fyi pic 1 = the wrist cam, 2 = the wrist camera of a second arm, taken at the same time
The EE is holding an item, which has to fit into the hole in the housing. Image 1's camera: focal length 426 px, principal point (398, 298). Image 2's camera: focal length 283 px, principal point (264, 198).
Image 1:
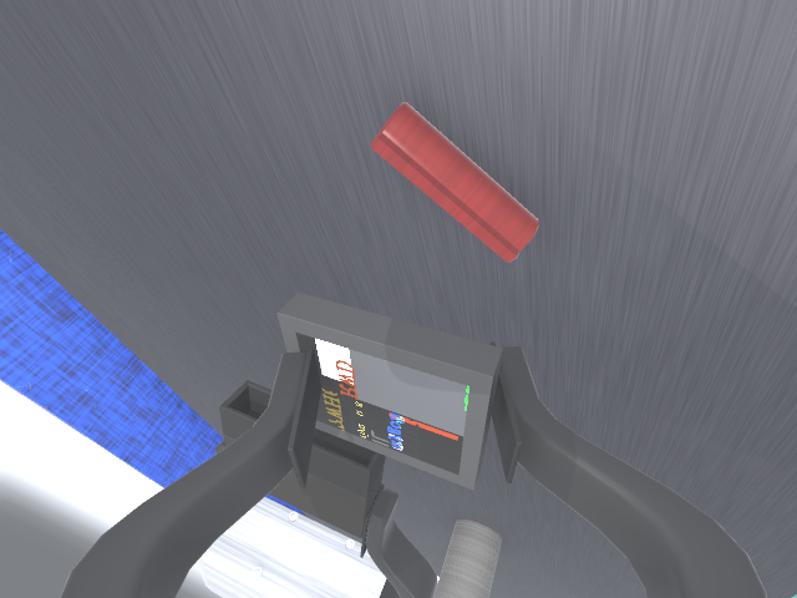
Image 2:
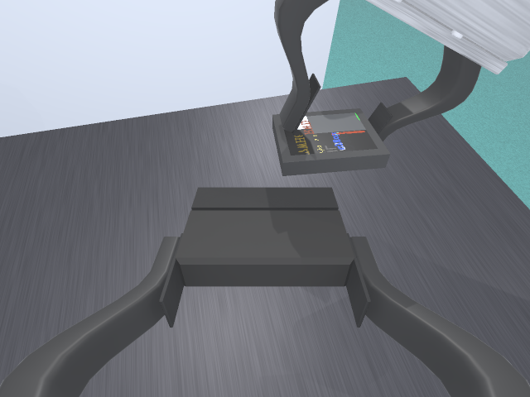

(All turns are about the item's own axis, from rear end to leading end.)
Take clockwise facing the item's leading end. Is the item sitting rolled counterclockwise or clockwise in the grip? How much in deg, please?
counterclockwise, 24.6 degrees

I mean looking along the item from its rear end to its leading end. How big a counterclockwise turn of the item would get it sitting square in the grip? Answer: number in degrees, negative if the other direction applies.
24.6
